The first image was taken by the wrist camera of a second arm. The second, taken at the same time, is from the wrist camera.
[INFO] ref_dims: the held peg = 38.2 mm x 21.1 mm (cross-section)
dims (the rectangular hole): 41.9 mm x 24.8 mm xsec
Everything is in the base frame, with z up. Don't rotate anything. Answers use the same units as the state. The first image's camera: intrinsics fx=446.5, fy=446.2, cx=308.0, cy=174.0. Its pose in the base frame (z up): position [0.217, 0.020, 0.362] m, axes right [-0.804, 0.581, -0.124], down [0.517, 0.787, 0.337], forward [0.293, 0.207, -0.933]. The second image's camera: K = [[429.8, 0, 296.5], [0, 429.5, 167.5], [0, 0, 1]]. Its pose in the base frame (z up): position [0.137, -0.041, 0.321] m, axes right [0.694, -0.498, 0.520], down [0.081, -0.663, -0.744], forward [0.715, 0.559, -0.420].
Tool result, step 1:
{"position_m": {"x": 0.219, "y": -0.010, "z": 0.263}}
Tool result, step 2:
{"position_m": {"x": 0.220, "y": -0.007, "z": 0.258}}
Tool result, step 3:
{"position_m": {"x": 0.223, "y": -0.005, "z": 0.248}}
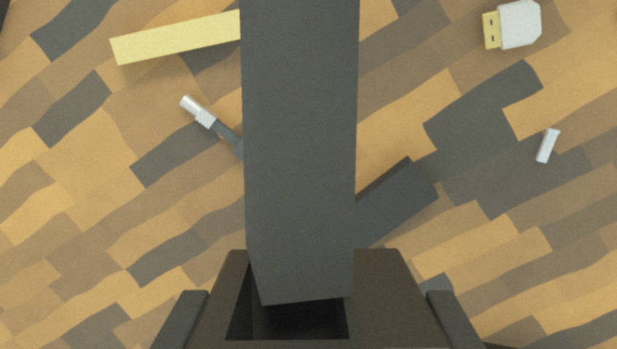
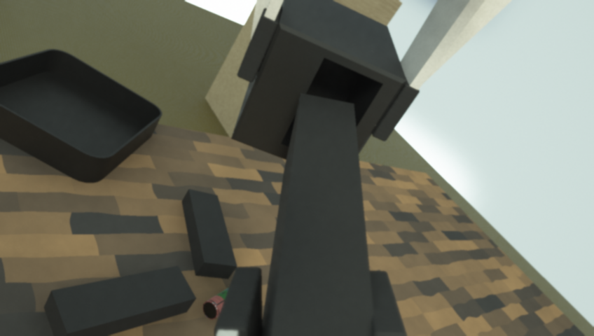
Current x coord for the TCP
0.223 m

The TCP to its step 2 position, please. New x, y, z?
{"x": 0.220, "y": -0.007, "z": 0.258}

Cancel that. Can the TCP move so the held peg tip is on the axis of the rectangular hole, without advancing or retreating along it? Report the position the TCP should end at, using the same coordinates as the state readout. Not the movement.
{"x": 0.221, "y": -0.005, "z": 0.259}
